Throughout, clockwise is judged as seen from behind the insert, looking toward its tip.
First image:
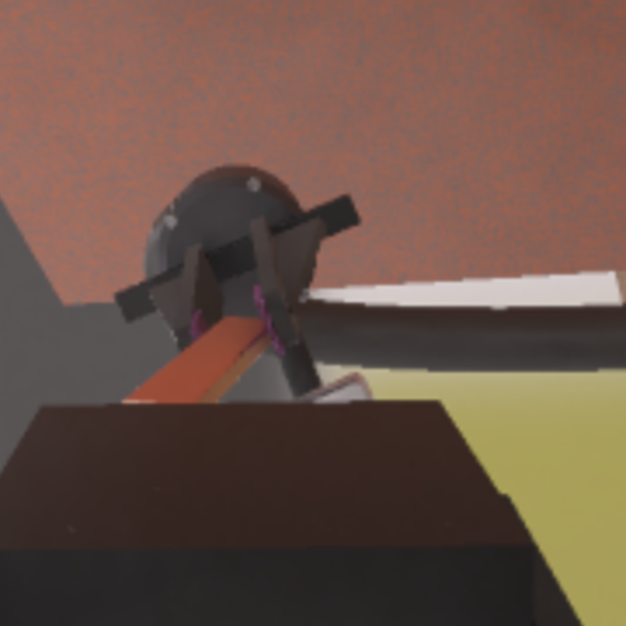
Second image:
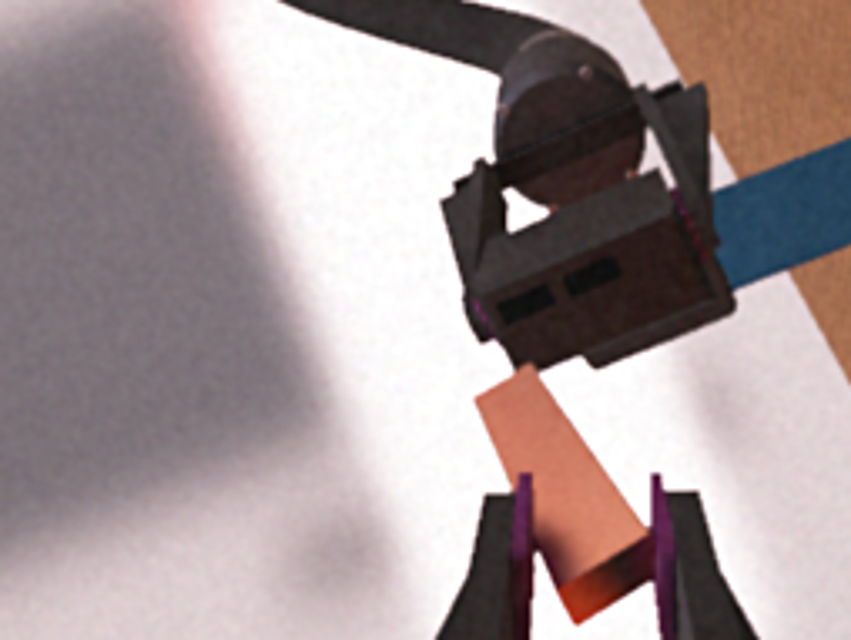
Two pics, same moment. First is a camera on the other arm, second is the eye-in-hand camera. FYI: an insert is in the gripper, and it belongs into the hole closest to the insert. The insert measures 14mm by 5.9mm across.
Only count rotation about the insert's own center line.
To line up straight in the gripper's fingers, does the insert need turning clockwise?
Yes

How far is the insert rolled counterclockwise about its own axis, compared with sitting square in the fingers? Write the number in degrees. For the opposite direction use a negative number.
25.2
